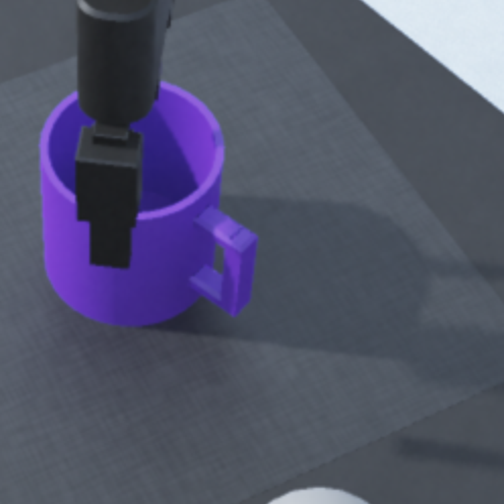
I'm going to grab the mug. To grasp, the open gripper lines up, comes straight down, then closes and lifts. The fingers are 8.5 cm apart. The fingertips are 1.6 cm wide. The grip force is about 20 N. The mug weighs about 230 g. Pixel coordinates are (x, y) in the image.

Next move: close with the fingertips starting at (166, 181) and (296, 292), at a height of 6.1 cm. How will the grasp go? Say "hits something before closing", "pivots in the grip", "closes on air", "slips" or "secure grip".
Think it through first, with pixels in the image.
Way in: clear.
The fingers overlap it by 2.5 cm from their tips.
Width at the pads: 3.5 cm
Once gripped, the pads press on it about 5° from head-on.
Weight: about 230 g
Center of mass: (139, 218), 4.5 cm horizontally from the middle of where it's gripped
The pads can hold that.
Answer: secure grip
